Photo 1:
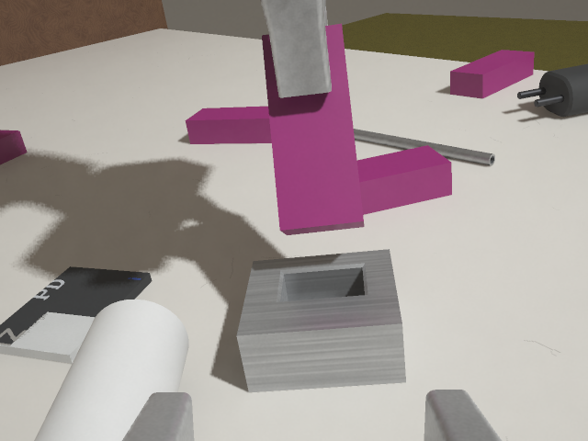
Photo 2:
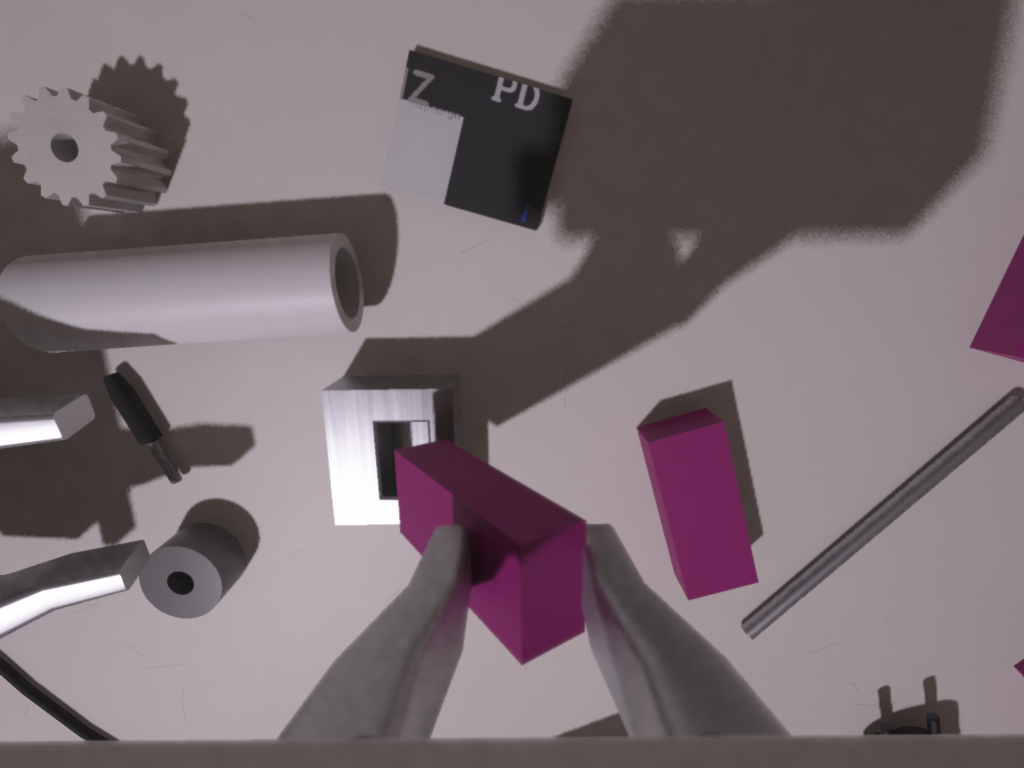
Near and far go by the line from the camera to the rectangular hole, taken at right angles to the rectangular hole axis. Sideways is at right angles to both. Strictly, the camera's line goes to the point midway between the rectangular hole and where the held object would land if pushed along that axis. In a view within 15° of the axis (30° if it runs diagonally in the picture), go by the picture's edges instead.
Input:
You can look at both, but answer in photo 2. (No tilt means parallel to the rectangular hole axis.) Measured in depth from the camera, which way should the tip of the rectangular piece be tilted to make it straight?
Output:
Toward the camera

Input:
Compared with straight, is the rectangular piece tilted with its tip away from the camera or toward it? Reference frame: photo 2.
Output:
It's tilted with its tip away from the camera.

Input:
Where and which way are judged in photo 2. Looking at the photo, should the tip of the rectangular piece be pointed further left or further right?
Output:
It should be pointed further right.

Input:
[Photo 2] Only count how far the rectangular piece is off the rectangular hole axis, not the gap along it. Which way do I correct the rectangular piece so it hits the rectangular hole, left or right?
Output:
left

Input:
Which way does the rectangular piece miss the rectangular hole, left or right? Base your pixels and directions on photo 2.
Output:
right
